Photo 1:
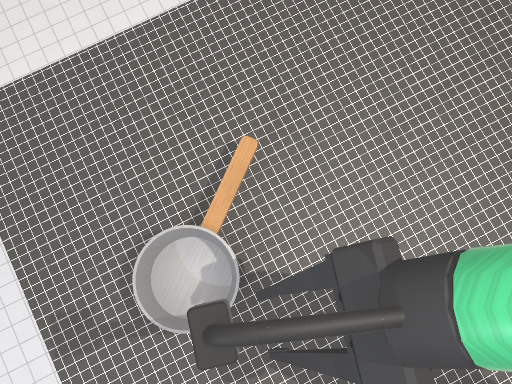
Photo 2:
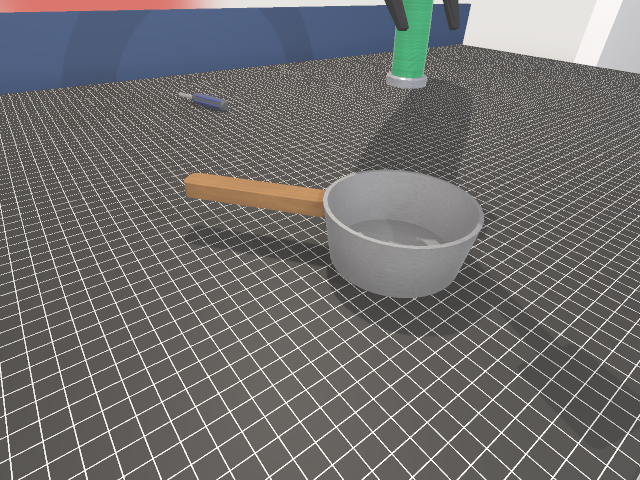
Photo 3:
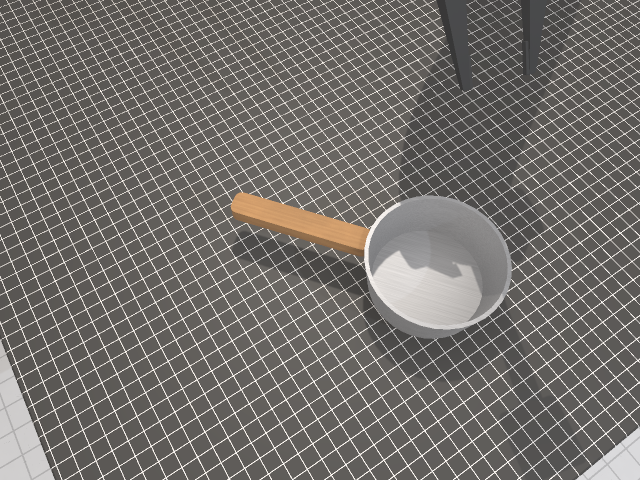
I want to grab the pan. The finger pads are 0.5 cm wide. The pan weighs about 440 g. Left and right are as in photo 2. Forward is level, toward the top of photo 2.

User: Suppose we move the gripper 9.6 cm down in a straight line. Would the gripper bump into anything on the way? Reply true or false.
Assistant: false
